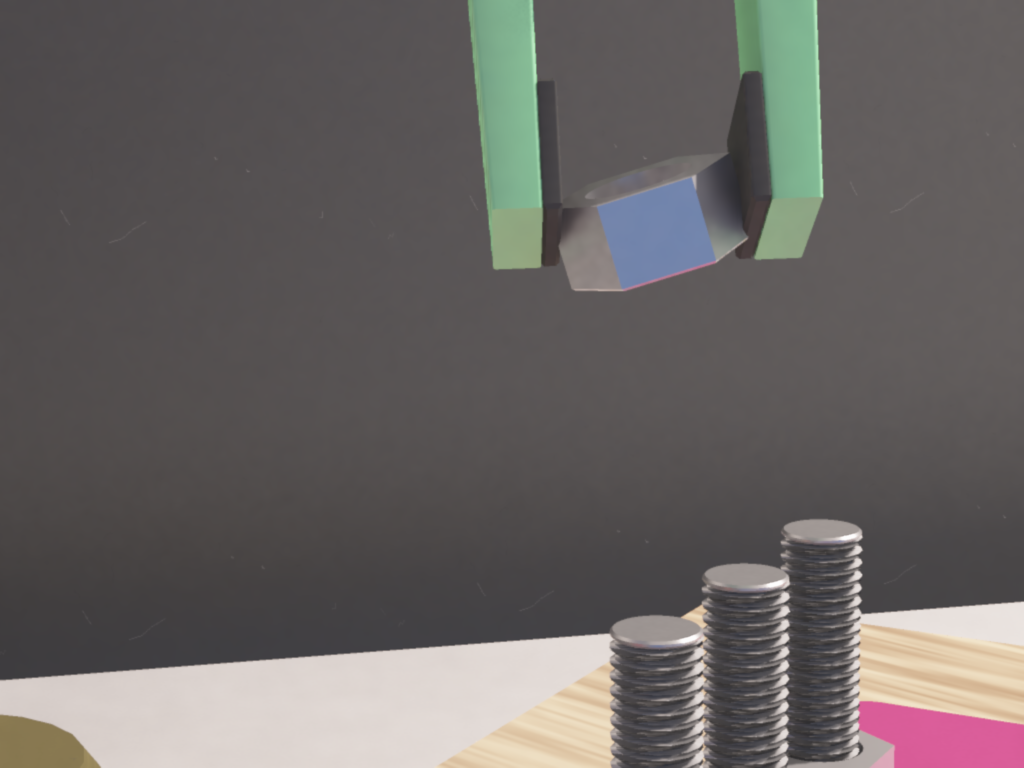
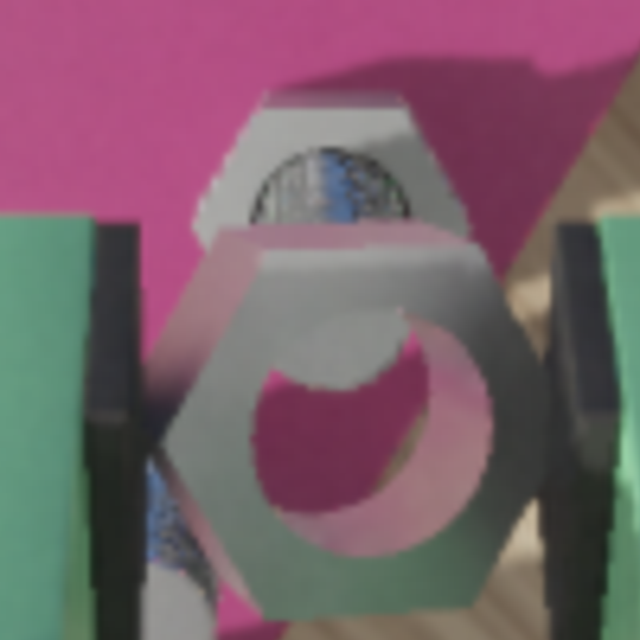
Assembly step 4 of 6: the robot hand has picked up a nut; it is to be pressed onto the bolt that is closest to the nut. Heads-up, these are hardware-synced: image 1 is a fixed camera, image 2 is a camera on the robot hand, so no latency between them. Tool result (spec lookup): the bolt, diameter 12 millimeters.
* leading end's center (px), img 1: (662, 263)
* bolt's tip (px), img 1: (656, 628)
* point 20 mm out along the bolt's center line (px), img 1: (655, 469)
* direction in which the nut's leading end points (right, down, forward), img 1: [0.30, 0.93, 0.22]
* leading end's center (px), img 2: (317, 398)
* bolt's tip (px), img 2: (330, 308)
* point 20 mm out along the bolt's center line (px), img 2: (329, 370)
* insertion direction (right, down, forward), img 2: [0.02, -0.18, 0.98]
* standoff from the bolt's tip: 45.8 mm
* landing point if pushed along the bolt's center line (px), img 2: (321, 251)
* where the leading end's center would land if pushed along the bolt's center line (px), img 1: (664, 638)
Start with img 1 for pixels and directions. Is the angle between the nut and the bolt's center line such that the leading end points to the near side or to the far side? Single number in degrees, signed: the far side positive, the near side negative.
+4
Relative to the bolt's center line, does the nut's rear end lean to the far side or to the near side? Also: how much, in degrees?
4 degrees to the near side
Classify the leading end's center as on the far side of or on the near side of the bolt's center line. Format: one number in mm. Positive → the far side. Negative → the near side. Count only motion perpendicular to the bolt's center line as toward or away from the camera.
-4.0
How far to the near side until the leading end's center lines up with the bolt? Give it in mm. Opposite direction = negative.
-4.0
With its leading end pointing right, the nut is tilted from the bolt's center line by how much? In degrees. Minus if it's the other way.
+16
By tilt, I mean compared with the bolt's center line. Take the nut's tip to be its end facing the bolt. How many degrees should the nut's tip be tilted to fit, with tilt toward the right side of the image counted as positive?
-16°
